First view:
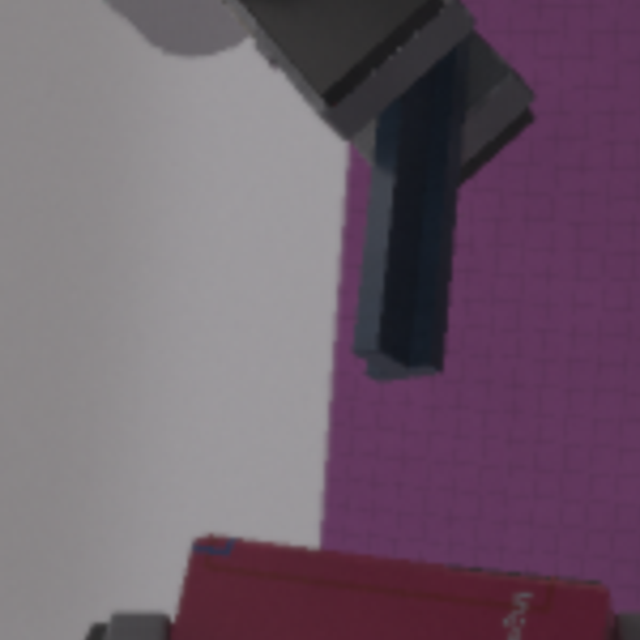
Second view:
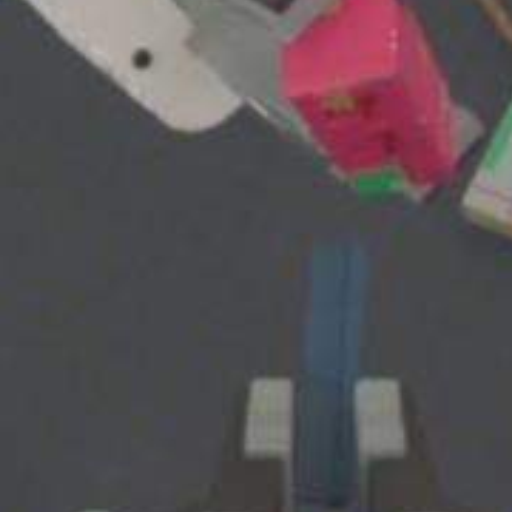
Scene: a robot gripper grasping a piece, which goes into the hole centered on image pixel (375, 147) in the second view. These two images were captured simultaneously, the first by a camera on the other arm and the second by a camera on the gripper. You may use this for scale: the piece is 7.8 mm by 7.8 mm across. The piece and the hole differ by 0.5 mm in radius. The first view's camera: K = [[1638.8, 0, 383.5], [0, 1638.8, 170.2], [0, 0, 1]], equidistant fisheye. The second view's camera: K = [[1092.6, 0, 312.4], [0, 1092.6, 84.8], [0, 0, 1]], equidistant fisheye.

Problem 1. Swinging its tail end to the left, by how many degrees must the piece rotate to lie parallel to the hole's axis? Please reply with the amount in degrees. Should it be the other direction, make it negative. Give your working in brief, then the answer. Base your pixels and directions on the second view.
Tip at (337, 249)
30 mm back along its center line: (323, 440)
If it were straight, that would be at (338, 443)
The difference has a component of 14.7 px to the left
At about 7.12 px/mm, that's 14.7 / 7.12 = 2.1 mm
Its tail end leans asin(2.1 / 30) = 4° that way, so its tip points to the right
Final answer: -4
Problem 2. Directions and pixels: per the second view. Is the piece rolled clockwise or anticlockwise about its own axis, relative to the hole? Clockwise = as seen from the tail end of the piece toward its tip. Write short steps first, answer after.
Across its tip, its midline runs from (311, 246) to (362, 252)
Matched to the hole, that would run from (312, 251) to (361, 247)
So it's rolled about 25° clockwise
Final answer: Clockwise
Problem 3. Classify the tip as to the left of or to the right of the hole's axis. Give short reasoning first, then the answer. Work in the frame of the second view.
Tip at (337, 249), hole at (375, 147)
Gap along the axis ≈ 20.1 mm
Pushed straight in, it lands at (336, 133)
Its miss has a component of 39.2 px to the left
Scale that way ≈ 6.18 px/mm
Offset = 39.2 / 6.18 = 6.3 mm
Final answer: Left
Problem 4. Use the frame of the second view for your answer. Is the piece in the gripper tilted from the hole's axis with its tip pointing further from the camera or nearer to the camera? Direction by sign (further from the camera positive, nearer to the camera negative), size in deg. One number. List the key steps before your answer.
If it were straight, the piece would be seen about 68° from end-on
It's seen about 64° from end-on
Its tail end leans 68 - 64 = 4° nearer to the camera, so its tip points further from the camera
Final answer: 4
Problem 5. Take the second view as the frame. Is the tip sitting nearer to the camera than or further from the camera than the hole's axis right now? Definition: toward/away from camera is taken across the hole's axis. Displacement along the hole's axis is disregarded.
Nearer
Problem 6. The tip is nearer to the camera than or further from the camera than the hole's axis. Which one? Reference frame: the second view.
Nearer
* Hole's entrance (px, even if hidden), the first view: (429, 584)
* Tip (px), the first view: (388, 365)
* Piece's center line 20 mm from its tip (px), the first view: (406, 182)
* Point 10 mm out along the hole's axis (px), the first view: (446, 485)
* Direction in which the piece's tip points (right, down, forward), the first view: [-0.09, 0.89, -0.45]
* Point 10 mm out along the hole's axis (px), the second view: (377, 203)
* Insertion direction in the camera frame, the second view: [0.00, -0.86, 0.52]
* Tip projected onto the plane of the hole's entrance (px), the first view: (350, 561)
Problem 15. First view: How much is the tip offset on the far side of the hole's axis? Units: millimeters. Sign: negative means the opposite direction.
-2.9
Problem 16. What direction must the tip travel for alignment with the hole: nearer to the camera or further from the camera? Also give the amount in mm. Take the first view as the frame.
2.9 mm further
